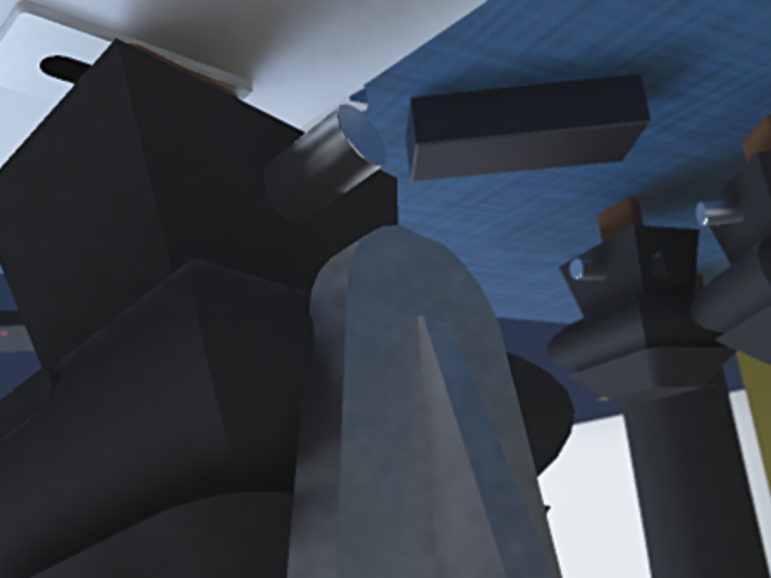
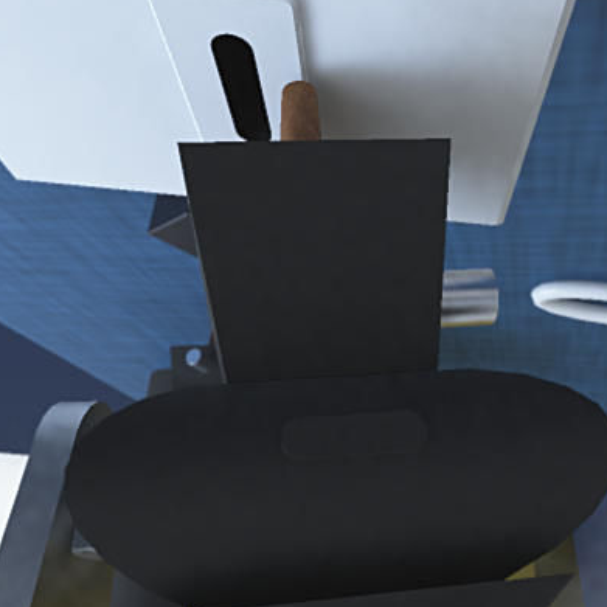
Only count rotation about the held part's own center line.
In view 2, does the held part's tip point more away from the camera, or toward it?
away
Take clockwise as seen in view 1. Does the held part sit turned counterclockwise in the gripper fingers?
no
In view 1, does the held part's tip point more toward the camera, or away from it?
away
